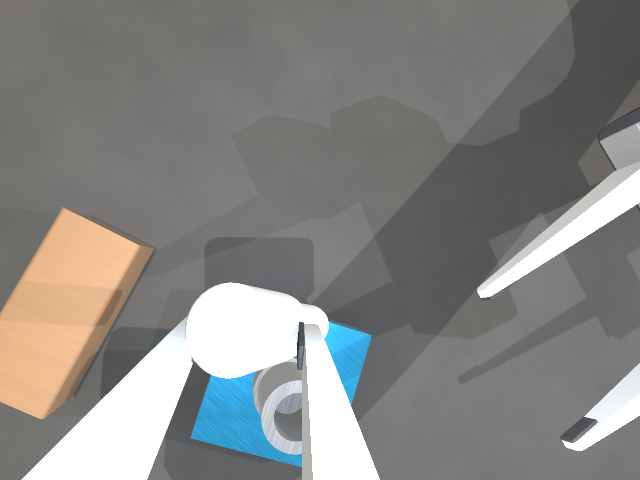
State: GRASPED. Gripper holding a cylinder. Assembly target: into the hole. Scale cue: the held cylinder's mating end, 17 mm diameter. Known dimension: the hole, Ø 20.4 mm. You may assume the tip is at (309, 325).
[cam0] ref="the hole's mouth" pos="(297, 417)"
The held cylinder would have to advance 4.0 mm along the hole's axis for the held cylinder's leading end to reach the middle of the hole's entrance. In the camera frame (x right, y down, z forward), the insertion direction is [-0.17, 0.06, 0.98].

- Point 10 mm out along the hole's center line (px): (301, 425)
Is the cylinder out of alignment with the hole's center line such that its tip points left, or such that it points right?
Right
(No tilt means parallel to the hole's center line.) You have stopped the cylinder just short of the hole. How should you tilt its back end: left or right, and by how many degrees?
Right, 21°
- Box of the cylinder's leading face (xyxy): [294, 309, 325, 341]
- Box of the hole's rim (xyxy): [274, 393, 321, 441]
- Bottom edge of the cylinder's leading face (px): (309, 341)
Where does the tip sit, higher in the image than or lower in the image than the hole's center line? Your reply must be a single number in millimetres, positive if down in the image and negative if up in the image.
-39
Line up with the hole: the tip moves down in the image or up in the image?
Down
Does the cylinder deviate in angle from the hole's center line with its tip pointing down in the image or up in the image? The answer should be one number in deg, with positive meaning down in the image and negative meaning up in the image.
7
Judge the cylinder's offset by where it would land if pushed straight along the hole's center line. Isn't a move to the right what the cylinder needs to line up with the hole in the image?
No
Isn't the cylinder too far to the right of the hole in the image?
Yes
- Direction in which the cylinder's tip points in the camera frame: [0.20, 0.18, 0.96]
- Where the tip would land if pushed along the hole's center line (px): (308, 324)
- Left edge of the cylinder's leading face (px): (294, 325)
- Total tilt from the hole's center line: 22 degrees
